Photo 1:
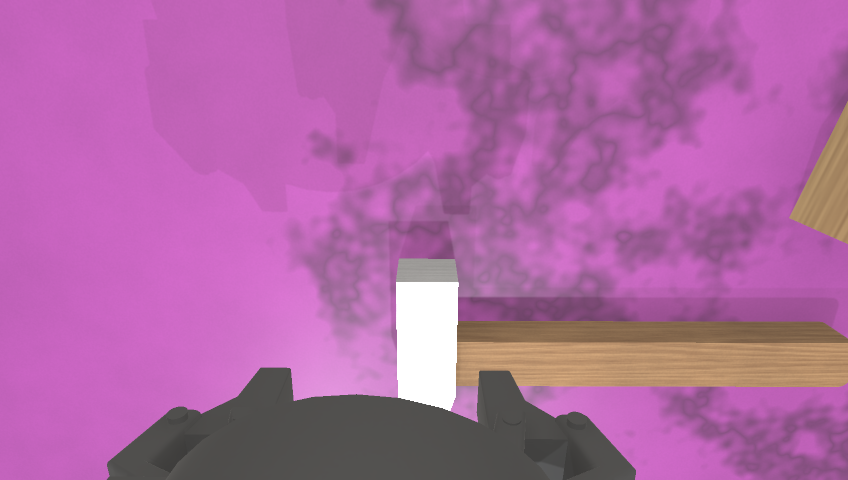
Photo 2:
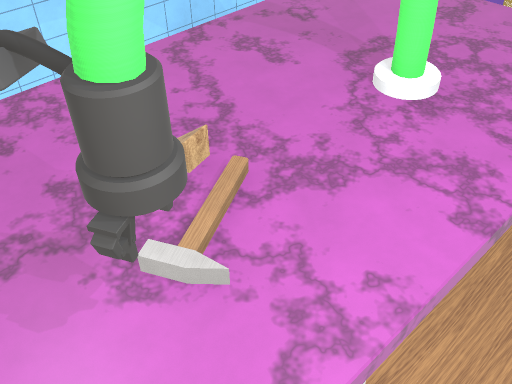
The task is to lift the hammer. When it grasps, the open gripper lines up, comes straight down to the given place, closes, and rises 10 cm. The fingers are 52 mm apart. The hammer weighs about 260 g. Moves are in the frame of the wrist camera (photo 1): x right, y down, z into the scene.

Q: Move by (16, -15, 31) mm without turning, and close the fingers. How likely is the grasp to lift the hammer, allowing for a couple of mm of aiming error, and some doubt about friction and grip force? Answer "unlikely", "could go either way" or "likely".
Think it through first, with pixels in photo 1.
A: Open fingertips: (363, 319) and (515, 321)
Their height above the table: 24 mm
Way in: clear.
Between the pads: nothing. They close 3 mm short of it.
Answer: unlikely
